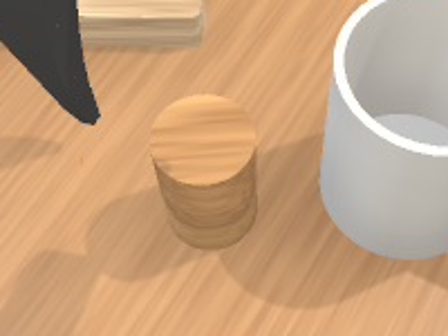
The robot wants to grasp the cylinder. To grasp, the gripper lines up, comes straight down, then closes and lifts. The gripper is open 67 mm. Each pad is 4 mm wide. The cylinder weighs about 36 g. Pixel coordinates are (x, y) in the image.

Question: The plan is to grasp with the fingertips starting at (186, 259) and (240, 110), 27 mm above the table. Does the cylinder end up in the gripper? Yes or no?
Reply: Yes
